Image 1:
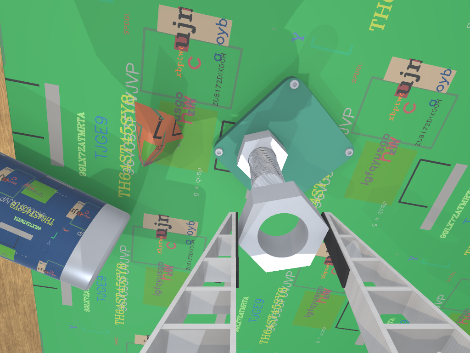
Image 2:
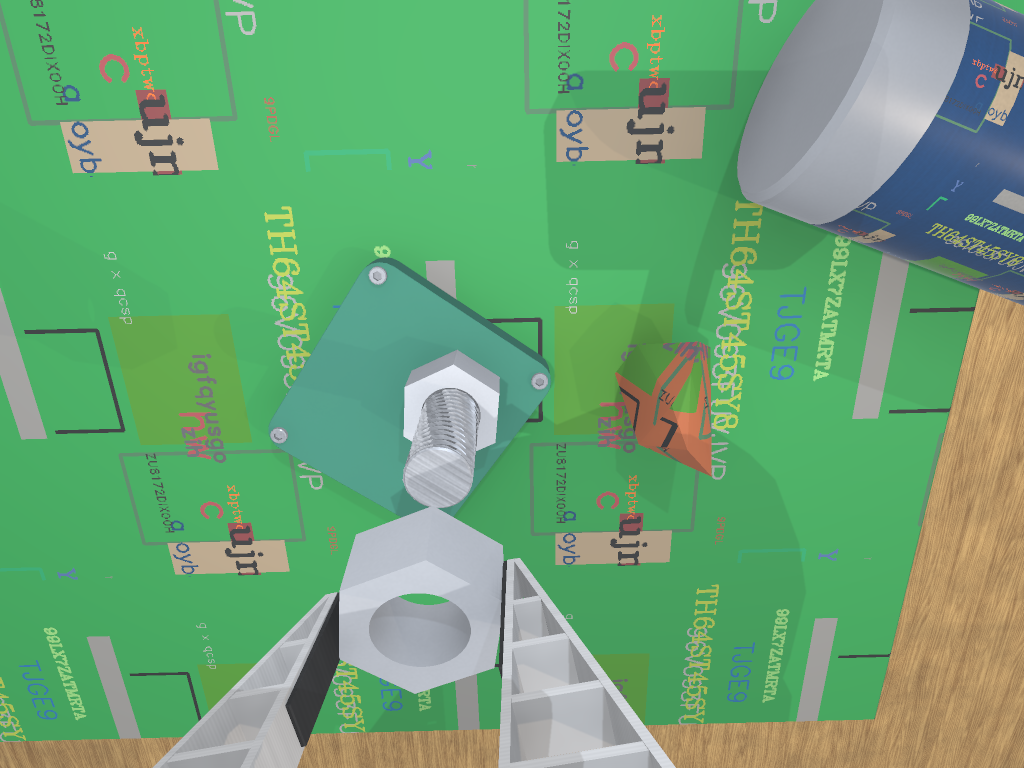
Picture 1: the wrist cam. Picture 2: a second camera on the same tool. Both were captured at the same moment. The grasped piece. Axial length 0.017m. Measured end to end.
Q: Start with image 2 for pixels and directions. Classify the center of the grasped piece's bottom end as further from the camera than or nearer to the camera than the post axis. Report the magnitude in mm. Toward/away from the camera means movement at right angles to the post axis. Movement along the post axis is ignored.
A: Further, 3.6 mm
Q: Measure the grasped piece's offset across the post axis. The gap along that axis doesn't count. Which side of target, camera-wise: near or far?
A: Far.
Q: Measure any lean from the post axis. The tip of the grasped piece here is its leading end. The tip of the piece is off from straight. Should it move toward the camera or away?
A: away
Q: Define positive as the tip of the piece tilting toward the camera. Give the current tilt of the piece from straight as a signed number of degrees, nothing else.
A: 5
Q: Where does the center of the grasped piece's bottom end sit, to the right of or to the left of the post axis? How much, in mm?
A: Right, 1.9 mm
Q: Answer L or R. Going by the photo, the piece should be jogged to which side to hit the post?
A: L
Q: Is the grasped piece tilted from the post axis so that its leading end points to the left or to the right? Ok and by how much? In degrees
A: Left, 2°
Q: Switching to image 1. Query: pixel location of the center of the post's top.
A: (269, 188)
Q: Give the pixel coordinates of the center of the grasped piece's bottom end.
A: (277, 216)
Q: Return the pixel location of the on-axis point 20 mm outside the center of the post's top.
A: (273, 206)
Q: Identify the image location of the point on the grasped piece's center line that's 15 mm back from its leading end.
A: (282, 233)
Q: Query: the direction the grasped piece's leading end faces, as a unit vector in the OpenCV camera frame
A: [0.00, -0.33, 0.94]
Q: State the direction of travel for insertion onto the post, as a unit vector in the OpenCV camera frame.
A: [0.00, -0.42, 0.91]
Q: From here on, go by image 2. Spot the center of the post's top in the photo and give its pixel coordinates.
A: (437, 479)
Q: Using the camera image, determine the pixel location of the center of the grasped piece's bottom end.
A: (427, 571)
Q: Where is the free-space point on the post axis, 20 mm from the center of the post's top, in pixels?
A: (429, 519)
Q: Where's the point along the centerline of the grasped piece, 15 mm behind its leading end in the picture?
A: (421, 623)
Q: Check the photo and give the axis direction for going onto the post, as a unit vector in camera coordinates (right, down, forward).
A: [-0.01, -0.35, 0.94]
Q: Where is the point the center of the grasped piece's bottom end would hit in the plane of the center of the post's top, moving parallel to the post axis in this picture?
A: (442, 491)
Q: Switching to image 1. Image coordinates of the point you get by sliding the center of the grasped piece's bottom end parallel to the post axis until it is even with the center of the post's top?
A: (268, 182)
